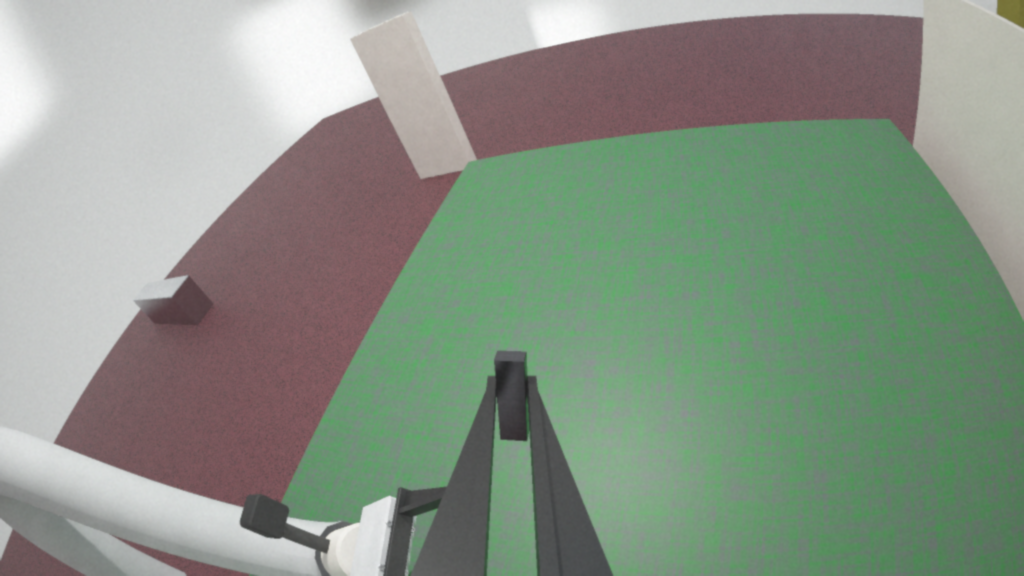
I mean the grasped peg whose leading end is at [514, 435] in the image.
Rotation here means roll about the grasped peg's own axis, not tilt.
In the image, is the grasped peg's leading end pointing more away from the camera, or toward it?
away
